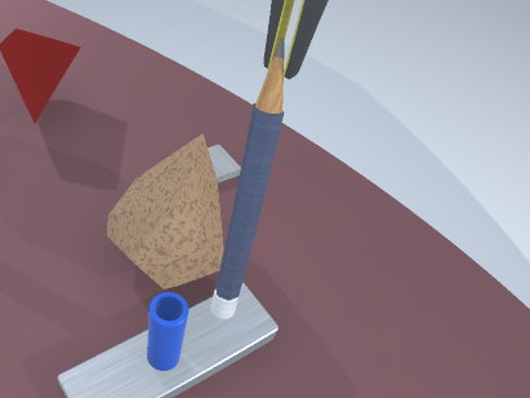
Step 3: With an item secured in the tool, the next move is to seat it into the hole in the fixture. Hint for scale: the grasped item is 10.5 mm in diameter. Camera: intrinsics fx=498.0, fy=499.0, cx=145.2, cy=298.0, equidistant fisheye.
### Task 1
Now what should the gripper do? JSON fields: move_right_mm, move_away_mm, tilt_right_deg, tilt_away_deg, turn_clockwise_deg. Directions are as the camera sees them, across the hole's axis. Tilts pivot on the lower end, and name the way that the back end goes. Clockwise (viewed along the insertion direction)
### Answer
{"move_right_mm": -23.1, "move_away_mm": 0.6, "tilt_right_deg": 0, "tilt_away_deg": -14, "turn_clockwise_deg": 0}
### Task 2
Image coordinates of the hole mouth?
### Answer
[169, 308]
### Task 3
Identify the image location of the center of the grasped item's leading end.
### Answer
[222, 311]
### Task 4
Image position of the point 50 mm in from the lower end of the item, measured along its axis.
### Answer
[245, 216]
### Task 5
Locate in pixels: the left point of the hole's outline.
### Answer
[155, 305]
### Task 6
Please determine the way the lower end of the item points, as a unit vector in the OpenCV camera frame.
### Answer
[-0.07, 0.71, 0.70]
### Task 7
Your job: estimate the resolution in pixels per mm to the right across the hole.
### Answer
2.2
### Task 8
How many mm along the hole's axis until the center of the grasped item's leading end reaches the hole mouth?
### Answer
7.7 mm
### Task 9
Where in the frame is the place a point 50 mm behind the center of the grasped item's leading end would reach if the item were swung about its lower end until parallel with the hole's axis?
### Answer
[243, 239]
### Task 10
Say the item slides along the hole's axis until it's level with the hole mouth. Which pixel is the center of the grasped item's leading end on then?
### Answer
[219, 320]
